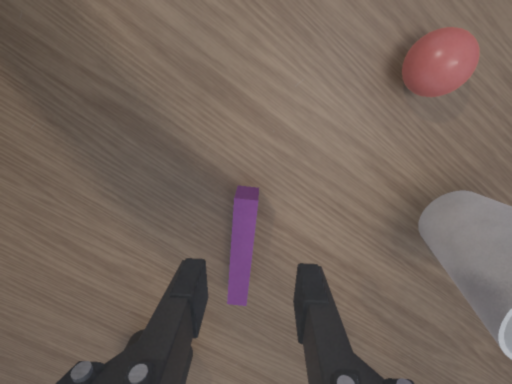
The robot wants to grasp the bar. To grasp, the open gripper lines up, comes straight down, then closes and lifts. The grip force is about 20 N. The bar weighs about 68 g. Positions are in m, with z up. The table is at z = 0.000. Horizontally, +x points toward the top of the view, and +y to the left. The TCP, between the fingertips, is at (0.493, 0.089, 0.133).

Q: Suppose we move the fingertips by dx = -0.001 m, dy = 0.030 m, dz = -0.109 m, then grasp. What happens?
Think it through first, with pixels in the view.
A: Open fingertips: (200, 186) and (246, 188)
Their height above the table: 0.024 m
Way in: a finger hits the bar at (246, 201).
Answer: A finger hits the bar on the way in.

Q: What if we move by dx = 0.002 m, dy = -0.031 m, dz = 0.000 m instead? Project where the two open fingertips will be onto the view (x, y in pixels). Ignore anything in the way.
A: (275, 277) and (365, 281)

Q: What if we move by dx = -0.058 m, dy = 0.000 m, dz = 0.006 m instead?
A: (213, 370) and (289, 374)
